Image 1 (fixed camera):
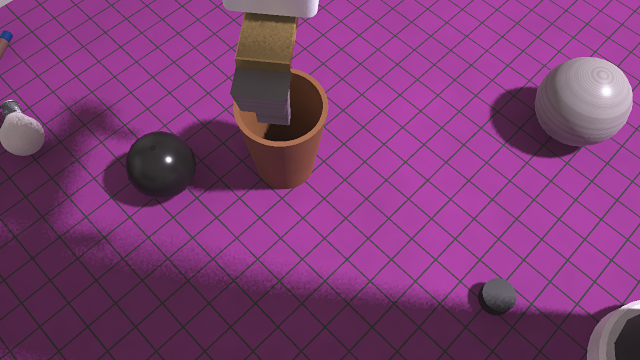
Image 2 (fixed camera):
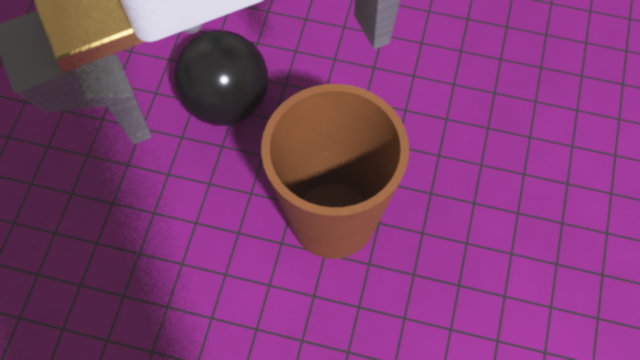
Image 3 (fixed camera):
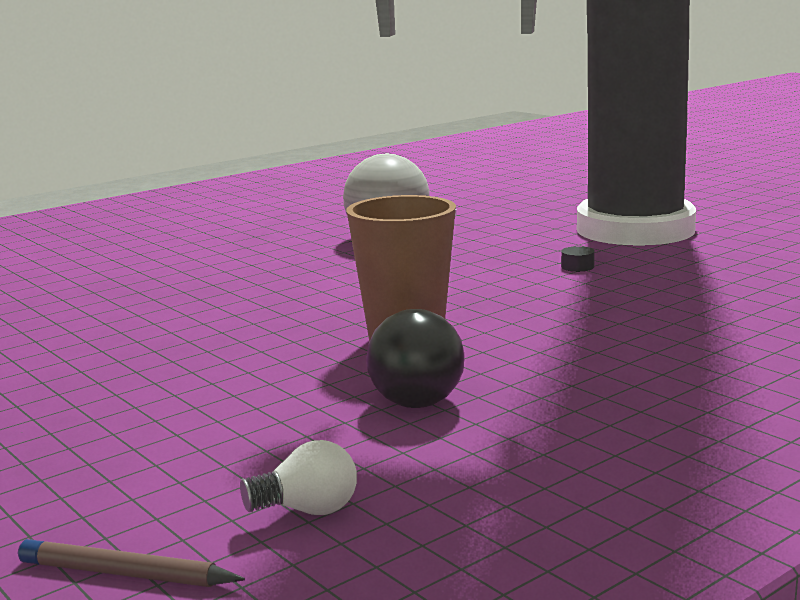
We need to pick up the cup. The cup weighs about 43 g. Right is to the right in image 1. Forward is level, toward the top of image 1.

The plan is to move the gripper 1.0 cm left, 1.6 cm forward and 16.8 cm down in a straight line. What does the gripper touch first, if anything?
The cup
